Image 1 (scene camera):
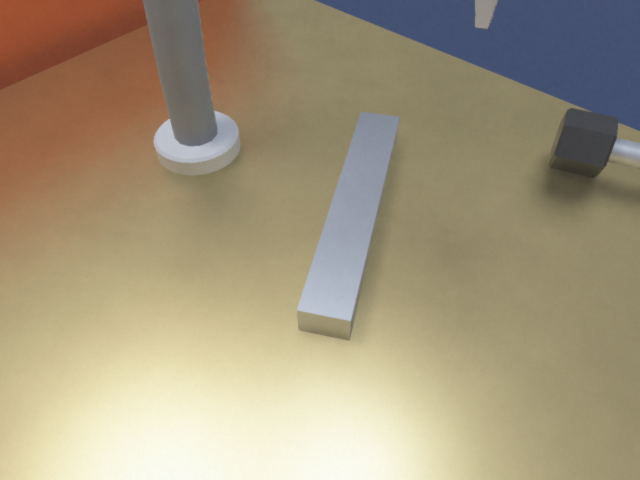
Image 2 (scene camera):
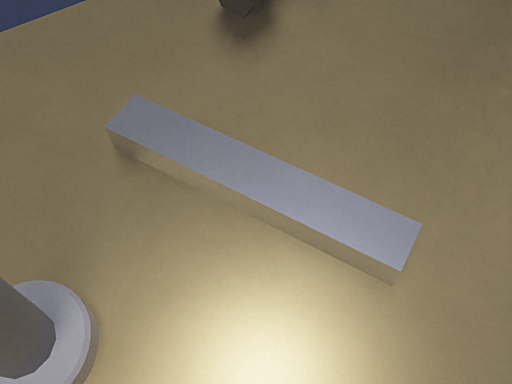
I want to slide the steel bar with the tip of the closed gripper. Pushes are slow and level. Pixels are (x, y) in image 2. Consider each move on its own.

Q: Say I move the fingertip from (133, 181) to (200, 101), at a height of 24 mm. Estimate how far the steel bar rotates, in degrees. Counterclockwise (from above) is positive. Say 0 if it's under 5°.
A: -27

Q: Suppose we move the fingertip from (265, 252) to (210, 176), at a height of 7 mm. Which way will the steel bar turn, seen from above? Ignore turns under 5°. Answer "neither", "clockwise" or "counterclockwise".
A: clockwise

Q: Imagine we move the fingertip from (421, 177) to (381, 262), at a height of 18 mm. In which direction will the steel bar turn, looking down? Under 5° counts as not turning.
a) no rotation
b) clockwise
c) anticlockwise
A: b

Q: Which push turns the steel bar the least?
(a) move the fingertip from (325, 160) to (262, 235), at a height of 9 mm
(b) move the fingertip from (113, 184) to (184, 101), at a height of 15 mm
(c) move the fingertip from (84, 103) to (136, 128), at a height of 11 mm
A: (c)
